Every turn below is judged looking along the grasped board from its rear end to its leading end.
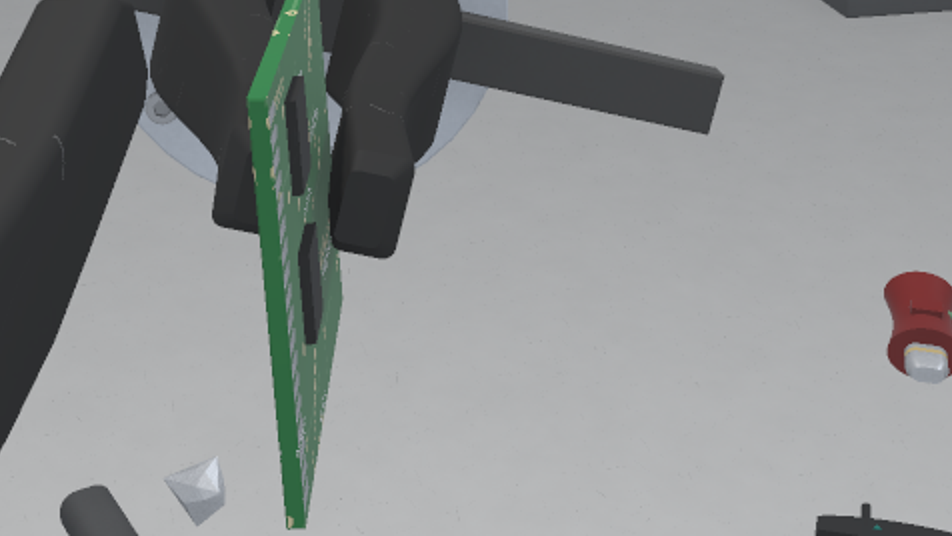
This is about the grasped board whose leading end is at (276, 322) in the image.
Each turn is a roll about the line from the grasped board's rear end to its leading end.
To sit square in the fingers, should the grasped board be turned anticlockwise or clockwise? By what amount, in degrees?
anticlockwise, 17.7 degrees
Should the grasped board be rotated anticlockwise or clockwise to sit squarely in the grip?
anticlockwise
